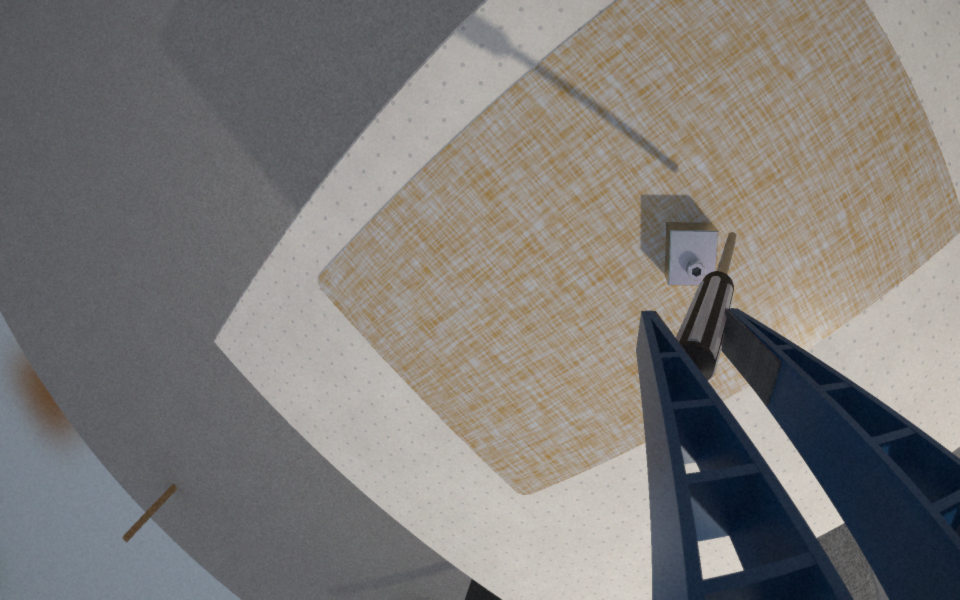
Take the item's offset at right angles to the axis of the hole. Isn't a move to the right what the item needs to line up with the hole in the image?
No

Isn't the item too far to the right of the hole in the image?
Yes

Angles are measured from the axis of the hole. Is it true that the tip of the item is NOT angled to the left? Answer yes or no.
yes

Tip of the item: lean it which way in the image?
Left

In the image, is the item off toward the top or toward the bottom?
Top

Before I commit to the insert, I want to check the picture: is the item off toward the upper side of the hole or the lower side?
It's off toward the upper side in the picture.
